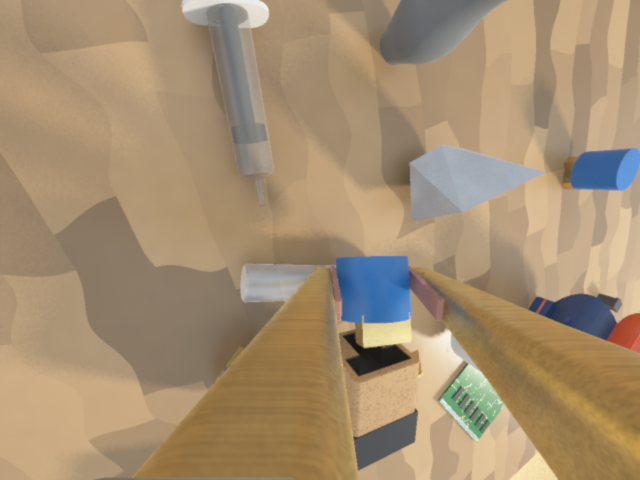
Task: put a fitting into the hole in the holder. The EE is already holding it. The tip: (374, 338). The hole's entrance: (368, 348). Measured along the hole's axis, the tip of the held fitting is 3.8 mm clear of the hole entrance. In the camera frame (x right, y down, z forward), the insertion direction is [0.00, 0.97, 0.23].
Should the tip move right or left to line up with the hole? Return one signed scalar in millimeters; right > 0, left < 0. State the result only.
-3

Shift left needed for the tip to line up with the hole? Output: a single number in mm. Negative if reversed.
3

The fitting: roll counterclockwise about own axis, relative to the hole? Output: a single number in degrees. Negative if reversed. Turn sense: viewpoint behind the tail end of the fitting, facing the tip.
-6

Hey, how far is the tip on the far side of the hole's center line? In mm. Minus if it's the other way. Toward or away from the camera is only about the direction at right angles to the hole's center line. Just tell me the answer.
2

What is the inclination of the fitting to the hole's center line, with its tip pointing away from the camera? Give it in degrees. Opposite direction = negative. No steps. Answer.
-18

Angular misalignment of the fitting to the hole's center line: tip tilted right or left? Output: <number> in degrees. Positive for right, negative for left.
5

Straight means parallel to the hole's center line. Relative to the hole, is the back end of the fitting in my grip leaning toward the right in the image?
No

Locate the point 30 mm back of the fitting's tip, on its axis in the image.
(371, 269)

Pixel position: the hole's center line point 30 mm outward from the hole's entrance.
(371, 283)

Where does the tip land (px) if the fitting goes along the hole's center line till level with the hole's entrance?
(374, 346)
